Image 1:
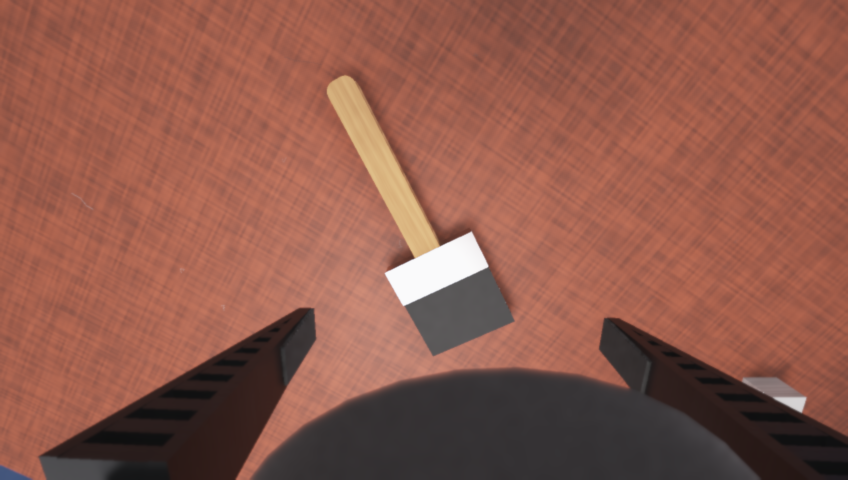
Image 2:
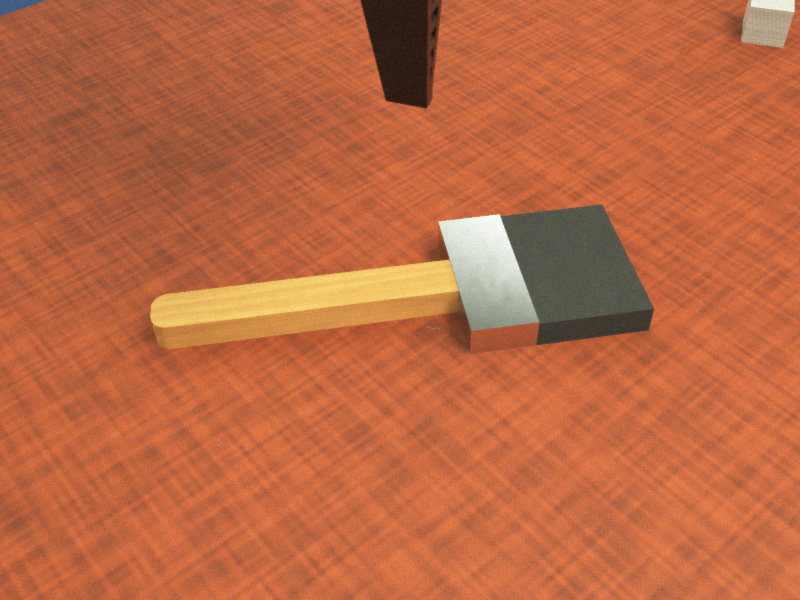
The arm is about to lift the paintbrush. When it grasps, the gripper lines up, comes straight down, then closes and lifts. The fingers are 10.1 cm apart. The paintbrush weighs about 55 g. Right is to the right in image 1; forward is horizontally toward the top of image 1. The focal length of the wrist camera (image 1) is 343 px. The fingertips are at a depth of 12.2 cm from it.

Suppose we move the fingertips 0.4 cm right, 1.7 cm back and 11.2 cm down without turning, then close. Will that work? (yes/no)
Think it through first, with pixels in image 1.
Open fingertips: [378, 266] and [526, 270]
Their height above the table: 0.5 cm
Way in: clear.
The fingers overlap it by 0.8 cm from their tips.
Width at the pads: 7.5 cm
Once gripped, the pads press on it about 15° from head-on.
Weight: about 55 g
Center of mass: [429, 252], 1.5 cm horizontally from the middle of where it's gripped
The pads can hold that.
Answer: yes

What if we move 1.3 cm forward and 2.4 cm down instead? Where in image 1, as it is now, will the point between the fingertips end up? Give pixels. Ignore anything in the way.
[453, 270]

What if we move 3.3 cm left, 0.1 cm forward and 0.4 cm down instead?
[367, 318]

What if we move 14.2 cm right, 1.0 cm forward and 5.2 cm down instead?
[744, 258]

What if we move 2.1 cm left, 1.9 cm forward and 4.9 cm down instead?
[408, 240]

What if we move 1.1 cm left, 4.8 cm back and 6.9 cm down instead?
[428, 341]

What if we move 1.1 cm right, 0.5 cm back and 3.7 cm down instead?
[476, 297]

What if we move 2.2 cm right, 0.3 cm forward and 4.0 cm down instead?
[498, 278]
